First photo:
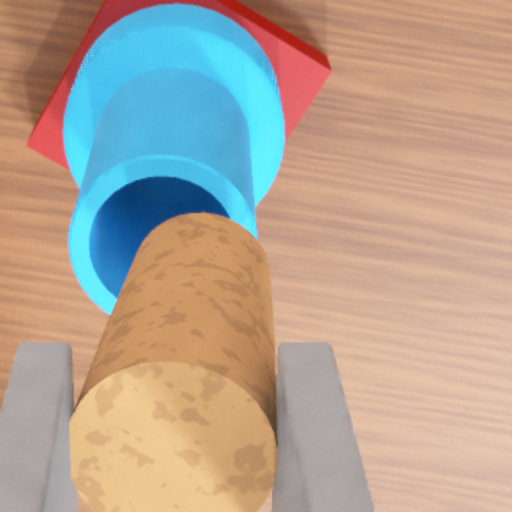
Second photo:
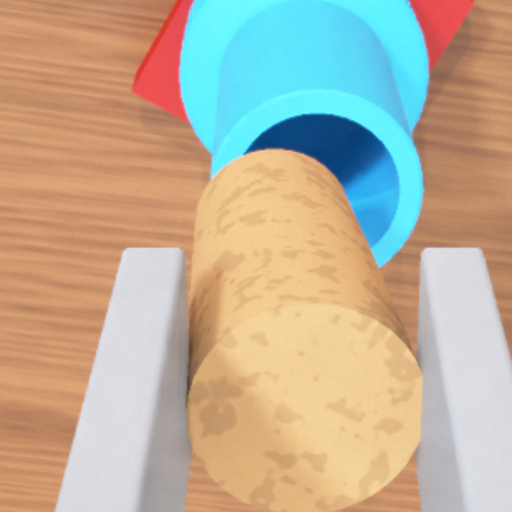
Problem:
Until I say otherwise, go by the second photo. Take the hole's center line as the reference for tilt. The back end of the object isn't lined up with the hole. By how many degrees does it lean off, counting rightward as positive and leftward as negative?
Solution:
+3°
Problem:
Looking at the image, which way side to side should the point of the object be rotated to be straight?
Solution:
Right
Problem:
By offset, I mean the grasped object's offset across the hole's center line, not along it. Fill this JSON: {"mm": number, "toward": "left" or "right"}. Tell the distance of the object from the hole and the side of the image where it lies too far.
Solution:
{"mm": 5.2, "toward": "left"}
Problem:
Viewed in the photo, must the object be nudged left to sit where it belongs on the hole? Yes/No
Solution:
No
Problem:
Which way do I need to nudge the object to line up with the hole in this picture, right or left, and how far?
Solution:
Right, 5.2 mm
